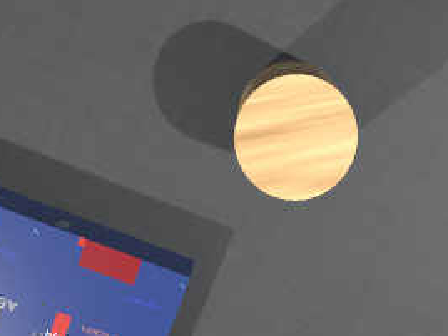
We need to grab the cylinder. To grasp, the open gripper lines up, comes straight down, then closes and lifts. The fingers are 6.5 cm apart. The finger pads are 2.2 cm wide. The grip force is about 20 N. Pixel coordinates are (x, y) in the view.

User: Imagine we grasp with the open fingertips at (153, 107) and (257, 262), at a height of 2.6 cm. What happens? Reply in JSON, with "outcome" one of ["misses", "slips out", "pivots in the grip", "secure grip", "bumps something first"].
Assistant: {"outcome": "misses"}
